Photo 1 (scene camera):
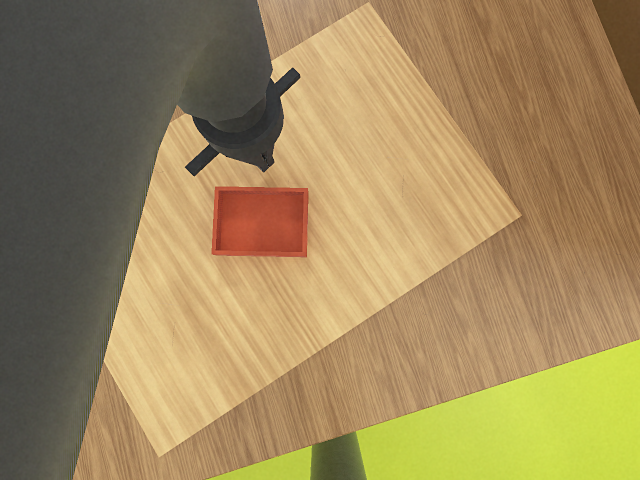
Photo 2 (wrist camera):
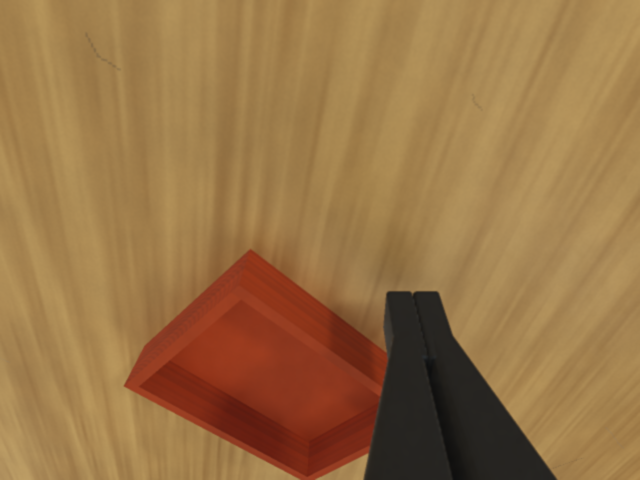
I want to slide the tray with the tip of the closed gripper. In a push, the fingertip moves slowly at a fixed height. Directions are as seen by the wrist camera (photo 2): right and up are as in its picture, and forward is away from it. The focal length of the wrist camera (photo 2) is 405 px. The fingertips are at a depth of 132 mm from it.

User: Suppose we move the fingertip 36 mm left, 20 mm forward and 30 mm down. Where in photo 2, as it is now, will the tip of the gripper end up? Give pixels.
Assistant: [300, 379]

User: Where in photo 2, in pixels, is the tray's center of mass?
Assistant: [283, 375]

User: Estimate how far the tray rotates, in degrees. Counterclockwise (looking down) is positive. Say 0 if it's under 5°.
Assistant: 0
